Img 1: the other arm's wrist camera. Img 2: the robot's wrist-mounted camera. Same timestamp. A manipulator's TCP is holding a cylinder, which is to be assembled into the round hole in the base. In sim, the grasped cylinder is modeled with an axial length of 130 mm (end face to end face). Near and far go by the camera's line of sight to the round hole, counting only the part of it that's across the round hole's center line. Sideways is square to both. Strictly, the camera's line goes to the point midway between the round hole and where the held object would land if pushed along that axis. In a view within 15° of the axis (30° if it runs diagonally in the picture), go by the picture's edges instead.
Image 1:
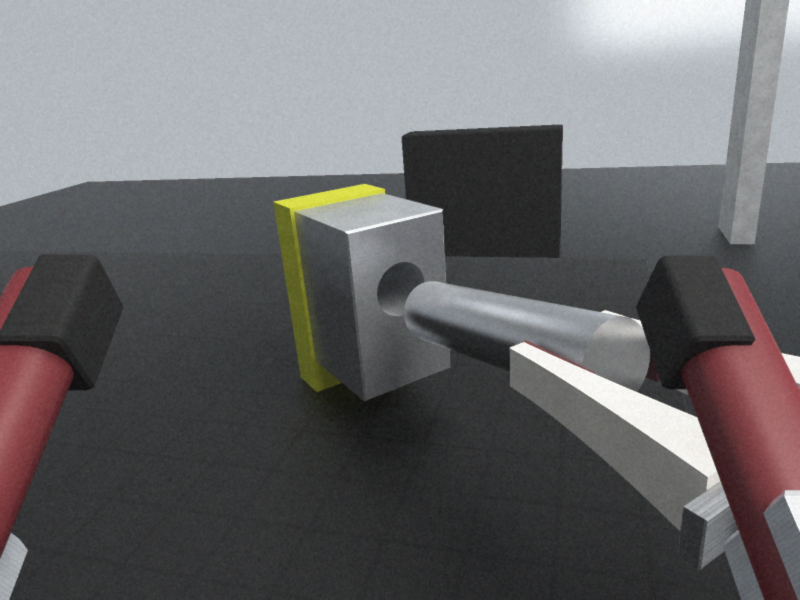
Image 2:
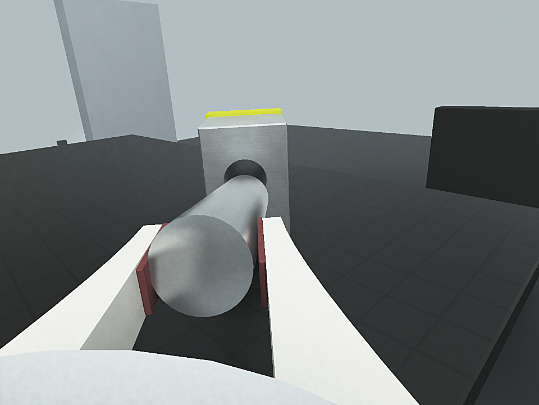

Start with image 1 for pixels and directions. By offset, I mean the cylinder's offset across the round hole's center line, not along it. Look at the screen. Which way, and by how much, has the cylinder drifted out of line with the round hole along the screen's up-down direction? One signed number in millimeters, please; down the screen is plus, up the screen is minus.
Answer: +4 mm
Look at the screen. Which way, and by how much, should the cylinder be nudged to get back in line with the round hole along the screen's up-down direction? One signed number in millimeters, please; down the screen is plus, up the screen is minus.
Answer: -4 mm
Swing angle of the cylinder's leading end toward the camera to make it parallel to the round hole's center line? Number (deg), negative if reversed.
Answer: 10
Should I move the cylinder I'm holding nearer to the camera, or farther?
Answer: I should move it nearer.
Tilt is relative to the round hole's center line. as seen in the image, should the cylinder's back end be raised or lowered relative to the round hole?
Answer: it should be lowered.
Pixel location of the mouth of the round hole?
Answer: (401, 289)
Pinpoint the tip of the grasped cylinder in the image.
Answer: (430, 310)
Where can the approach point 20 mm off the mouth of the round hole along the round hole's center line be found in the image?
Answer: (421, 298)
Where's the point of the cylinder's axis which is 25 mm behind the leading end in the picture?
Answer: (455, 317)
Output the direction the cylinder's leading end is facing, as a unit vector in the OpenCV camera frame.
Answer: [-0.45, -0.12, 0.89]
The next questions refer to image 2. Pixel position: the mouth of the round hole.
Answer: (245, 180)
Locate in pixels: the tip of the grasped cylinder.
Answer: (244, 198)
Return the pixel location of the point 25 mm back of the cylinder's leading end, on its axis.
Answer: (240, 205)
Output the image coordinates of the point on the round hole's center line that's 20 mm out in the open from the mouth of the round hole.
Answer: (244, 188)
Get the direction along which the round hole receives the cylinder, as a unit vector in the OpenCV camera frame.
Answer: [-0.05, -0.35, 0.94]
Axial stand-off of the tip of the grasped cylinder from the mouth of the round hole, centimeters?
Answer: 2.9 cm
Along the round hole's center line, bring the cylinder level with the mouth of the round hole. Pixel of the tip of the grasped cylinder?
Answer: (245, 185)
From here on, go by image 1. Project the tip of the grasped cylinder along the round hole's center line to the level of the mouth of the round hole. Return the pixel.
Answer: (401, 296)
